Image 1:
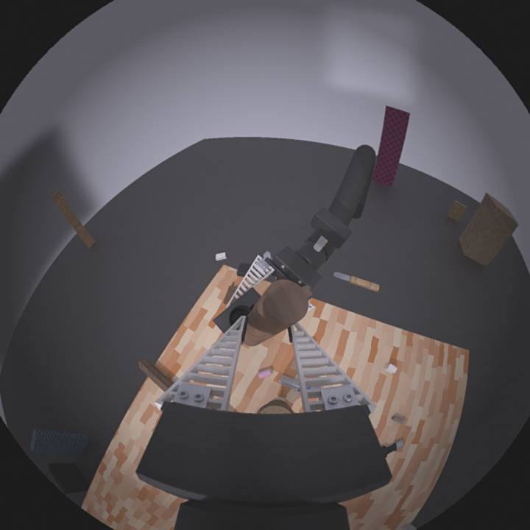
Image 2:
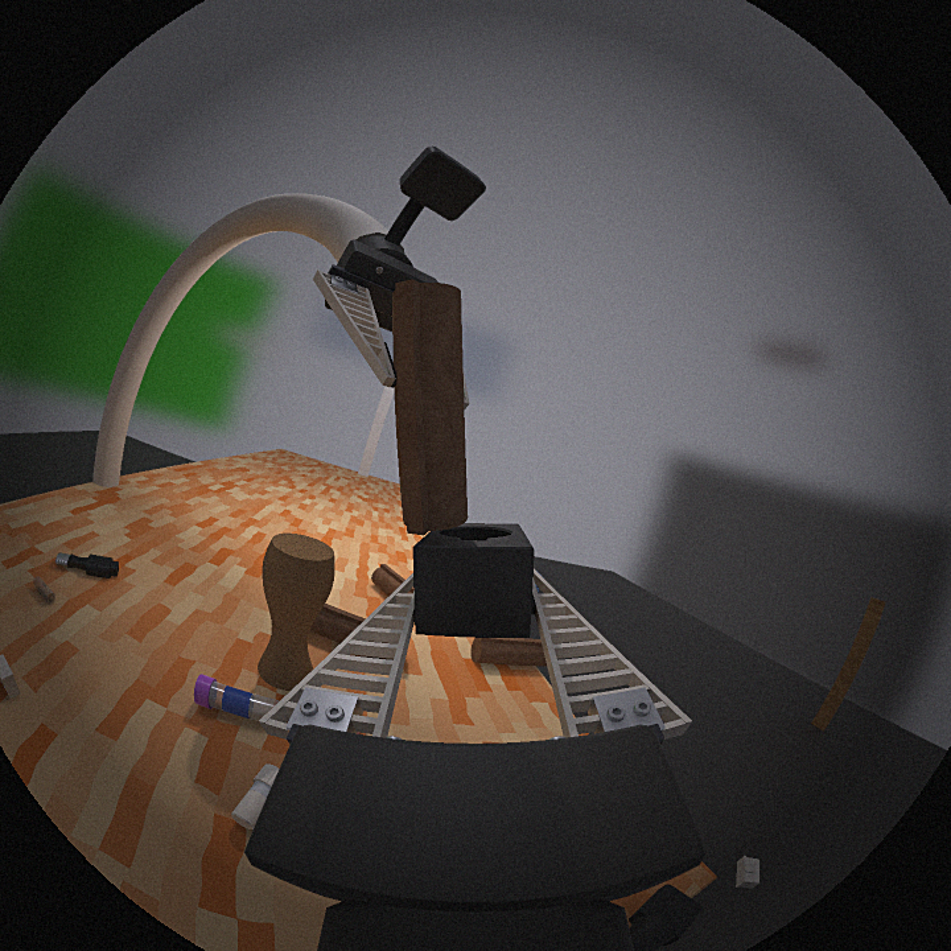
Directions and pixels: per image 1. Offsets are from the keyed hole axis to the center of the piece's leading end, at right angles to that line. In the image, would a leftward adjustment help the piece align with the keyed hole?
Yes

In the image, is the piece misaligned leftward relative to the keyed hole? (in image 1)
No

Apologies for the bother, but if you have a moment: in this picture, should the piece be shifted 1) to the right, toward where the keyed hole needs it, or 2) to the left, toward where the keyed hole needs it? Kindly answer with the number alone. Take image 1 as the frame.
2

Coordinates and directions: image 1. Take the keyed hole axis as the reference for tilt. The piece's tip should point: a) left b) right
b

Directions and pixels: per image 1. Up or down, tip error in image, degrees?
Down 8°

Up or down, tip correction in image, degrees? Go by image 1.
Up 8°

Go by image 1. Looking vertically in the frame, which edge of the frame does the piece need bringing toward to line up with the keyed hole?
The top edge

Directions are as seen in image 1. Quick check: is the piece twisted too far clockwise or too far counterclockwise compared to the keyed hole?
clockwise

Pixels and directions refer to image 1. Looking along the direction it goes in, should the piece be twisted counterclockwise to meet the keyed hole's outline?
Yes.
